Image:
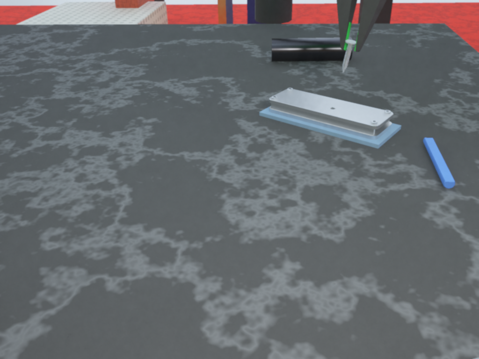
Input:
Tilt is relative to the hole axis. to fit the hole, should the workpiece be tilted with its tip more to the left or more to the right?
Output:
right

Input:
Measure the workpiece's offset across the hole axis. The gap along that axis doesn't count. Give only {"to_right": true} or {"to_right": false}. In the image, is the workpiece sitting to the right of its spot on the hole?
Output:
{"to_right": true}

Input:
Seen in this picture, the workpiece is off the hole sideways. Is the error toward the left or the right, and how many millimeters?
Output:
Toward the right, 7.0 mm
